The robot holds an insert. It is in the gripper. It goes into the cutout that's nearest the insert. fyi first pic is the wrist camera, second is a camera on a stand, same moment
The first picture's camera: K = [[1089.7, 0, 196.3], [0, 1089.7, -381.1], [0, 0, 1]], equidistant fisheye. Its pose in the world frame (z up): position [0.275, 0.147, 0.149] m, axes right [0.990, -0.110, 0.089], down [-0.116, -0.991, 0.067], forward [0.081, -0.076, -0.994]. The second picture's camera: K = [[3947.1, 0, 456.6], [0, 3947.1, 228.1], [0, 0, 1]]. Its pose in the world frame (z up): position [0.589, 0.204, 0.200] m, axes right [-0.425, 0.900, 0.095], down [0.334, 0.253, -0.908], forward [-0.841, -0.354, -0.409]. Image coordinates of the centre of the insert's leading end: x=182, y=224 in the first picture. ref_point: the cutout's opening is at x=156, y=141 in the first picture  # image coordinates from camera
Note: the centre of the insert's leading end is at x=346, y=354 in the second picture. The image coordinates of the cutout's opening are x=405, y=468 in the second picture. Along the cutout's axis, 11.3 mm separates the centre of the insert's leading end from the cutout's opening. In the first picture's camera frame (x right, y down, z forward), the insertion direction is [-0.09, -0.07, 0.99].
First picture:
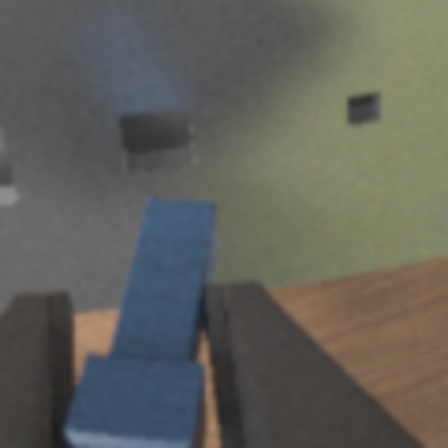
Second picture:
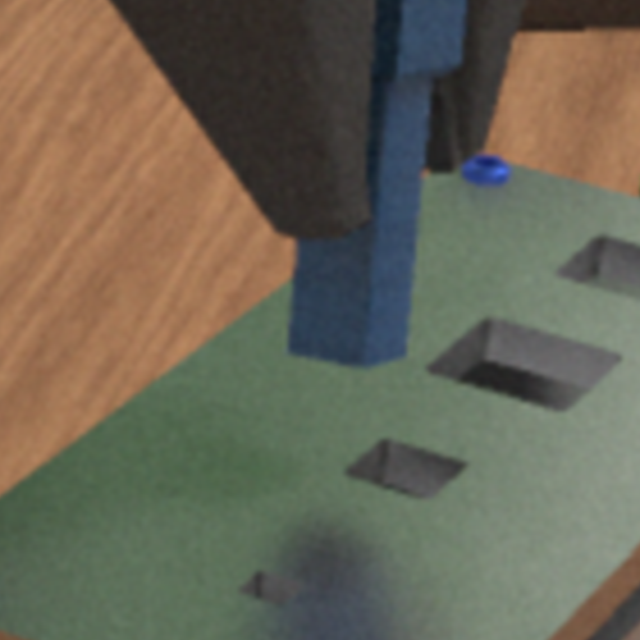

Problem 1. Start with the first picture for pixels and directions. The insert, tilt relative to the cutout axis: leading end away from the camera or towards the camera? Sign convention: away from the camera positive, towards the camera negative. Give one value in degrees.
-6
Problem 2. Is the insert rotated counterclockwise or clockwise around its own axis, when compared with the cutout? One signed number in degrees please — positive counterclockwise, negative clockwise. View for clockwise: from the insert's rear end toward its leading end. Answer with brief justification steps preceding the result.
Across its leading end, its midline runs from x=148, y=222 to x=217, y=226
Matched to the cutout, that would run from x=148, y=224 to x=216, y=224
So it's rolled about 5° clockwise
Final answer: -5
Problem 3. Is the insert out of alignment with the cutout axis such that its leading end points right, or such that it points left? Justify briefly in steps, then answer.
Leading end at x=182, y=224
30 mm back along its center line: x=146, y=399
If it were straight, that would be at x=204, y=378
The difference has a component of 60.5 px left
At about 9.45 px/mm, that's 60.5 / 9.45 = 6.4 mm
Its rear end leans asin(6.4 / 30) = 12° that way, so its leading end points right
Final answer: right
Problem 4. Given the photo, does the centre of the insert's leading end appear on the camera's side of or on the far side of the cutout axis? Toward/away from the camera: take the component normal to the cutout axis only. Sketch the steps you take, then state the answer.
The first picture: leading end at x=182, y=224, cutout at x=156, y=141
The second picture: leading end at x=346, y=354, cutout at x=405, y=468
Let g be the gap along the axis, d the offset away from the first picture's camera, and s the offset to the right in the first picture
s ≈ 2.0 mm
In the first picture it looks 11.6 mm out along the axis: 0.52 g + 0.85 d - 0.01 s = 11.6
In the second picture it looks 10.5 mm out along the axis: 0.89 g + 0.19 d - 0.42 s = 10.5
Solving: g = 11.3 mm, d = 6.8 mm
Final answer: far side
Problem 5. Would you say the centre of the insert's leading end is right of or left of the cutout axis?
right
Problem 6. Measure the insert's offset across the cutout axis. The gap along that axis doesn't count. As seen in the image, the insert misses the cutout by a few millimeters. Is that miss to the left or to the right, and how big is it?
To the right, 2.0 mm
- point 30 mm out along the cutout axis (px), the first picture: x=172, y=273
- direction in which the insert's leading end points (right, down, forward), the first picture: [0.12, -0.19, 0.97]
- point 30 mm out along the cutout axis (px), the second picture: x=433, y=191
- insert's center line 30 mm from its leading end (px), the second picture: x=373, y=51
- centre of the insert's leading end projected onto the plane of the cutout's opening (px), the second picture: x=337, y=457
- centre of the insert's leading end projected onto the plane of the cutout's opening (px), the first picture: x=176, y=178
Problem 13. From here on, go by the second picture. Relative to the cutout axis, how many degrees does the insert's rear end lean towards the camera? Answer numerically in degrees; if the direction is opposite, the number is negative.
-14
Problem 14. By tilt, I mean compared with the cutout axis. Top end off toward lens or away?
away
